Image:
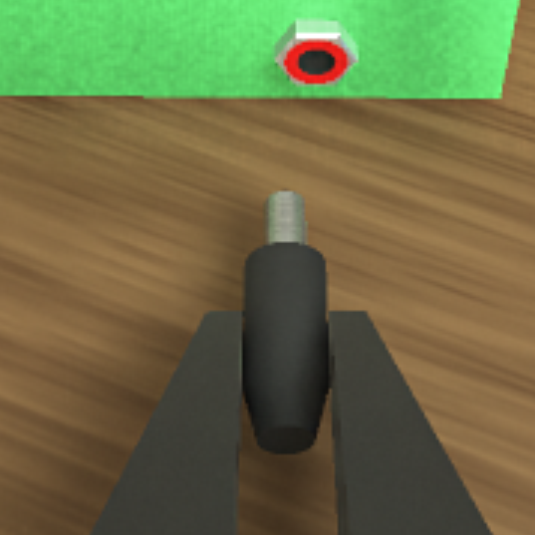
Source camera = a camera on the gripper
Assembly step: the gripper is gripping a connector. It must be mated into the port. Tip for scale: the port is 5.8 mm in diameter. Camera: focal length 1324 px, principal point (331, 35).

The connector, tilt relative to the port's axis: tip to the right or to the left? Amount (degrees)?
0°

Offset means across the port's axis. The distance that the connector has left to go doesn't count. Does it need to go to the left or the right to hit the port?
right

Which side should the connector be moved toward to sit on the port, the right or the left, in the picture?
right

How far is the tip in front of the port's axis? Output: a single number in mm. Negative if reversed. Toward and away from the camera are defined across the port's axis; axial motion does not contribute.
-0.4

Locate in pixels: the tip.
(285, 199)

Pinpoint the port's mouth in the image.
(316, 62)

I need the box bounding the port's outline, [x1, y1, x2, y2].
[297, 48, 335, 75]

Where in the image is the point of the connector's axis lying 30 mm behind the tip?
(285, 397)

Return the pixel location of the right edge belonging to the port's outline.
(335, 61)

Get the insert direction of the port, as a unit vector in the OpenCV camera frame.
[-0.03, -0.71, 0.70]

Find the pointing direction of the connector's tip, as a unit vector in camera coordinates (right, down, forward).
[-0.03, -0.71, 0.70]

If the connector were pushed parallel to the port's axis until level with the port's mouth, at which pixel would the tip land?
(284, 64)
